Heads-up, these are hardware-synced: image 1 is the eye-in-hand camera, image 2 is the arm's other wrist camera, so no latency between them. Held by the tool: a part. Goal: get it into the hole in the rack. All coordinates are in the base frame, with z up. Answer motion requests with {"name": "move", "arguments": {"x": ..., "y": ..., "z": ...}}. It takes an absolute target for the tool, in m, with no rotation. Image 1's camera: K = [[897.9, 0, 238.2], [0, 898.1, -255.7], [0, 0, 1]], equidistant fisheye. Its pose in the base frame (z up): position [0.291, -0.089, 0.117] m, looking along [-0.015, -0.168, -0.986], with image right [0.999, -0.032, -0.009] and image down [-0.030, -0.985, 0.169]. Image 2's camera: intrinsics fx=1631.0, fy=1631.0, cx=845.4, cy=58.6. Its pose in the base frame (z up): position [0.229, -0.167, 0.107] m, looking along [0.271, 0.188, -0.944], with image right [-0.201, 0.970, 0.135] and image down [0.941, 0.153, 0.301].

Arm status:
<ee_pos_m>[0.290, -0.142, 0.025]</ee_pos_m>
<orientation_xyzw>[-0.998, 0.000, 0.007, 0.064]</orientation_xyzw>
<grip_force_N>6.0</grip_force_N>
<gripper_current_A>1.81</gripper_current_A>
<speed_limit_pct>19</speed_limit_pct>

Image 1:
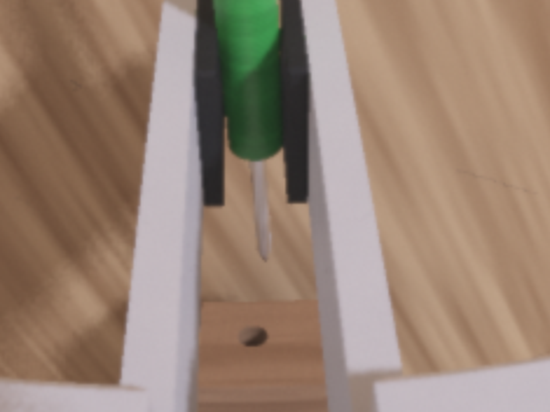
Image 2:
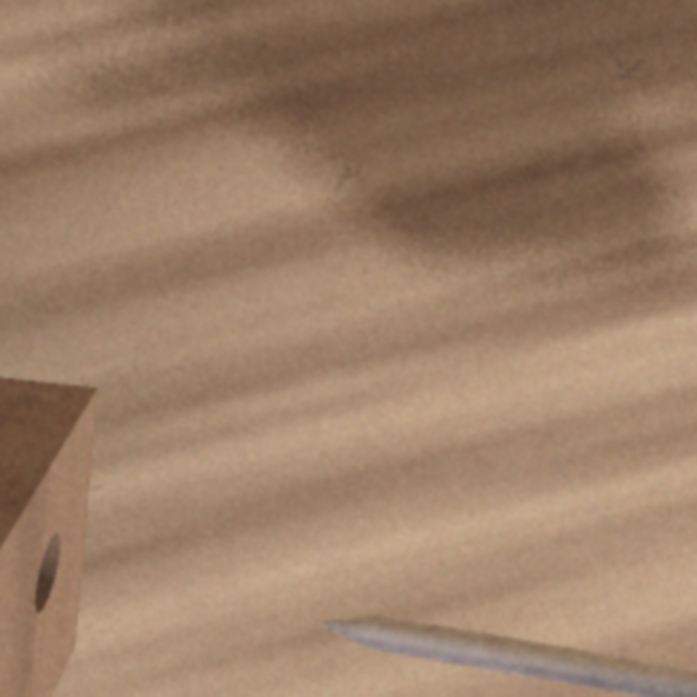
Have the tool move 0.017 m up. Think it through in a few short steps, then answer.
Now at [0.290, -0.142, 0.025]
Move by [0.000, 0.000, 0.017]
x: 0.290 + 0.000 = 0.290
y: -0.142 + 0.000 = -0.142
z: 0.025 + 0.017 = 0.042
Final answer: {"name": "move", "arguments": {"x": 0.290, "y": -0.142, "z": 0.042}}
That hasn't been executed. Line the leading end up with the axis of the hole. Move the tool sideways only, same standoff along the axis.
{"name": "move", "arguments": {"x": 0.288, "y": -0.142, "z": 0.025}}
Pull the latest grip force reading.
6.0 N
